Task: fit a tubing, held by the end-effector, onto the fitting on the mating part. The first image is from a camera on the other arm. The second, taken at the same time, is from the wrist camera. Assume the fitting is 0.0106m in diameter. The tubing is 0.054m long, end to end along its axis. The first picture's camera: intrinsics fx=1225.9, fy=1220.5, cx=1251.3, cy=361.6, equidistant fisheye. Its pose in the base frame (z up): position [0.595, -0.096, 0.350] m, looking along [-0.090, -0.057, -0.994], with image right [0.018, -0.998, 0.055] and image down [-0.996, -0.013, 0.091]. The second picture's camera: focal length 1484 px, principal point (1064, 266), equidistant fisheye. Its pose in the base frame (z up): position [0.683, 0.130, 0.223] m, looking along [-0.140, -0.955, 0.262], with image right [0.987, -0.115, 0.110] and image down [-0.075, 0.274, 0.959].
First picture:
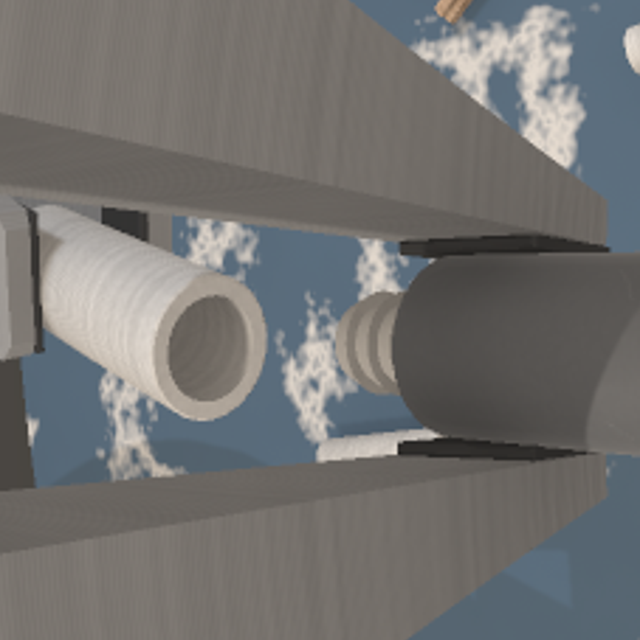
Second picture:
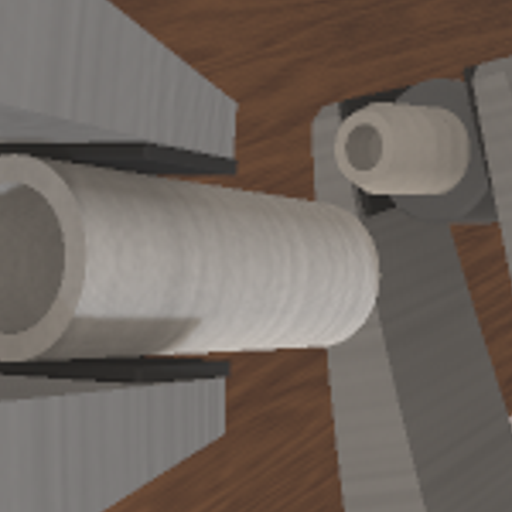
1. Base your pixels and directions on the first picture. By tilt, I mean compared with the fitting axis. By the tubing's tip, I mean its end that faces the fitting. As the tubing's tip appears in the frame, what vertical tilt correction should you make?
Tip tilted up

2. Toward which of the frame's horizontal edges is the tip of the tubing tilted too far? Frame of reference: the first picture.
Toward the bottom edge

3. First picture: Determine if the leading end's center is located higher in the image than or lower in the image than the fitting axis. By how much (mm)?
1.5 mm lower

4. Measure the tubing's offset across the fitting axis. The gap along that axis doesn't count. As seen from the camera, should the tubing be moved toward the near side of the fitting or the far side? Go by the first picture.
far

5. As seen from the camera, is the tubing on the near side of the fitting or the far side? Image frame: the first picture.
near

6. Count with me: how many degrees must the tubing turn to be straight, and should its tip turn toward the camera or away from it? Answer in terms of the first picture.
2 degrees, away from the camera.

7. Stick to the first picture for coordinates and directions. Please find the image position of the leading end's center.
(211, 348)

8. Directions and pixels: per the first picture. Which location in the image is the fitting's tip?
(364, 342)

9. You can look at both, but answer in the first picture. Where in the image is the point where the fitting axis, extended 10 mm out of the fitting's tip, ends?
(312, 339)

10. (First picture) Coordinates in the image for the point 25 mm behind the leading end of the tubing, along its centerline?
(122, 303)

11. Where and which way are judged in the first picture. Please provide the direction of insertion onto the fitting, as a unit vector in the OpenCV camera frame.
[0.98, 0.03, -0.18]

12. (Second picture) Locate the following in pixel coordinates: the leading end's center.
(318, 274)

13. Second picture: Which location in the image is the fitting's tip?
(363, 147)

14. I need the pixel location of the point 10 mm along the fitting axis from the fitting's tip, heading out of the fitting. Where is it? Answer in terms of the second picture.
(311, 144)

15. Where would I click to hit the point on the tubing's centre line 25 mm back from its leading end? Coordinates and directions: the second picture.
(199, 268)

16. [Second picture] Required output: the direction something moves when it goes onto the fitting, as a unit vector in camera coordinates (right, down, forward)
[0.14, -0.04, 0.99]

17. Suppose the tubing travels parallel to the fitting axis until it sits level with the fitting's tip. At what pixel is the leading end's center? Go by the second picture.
(372, 270)

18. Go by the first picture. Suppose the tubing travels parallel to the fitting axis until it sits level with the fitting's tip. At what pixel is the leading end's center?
(262, 352)
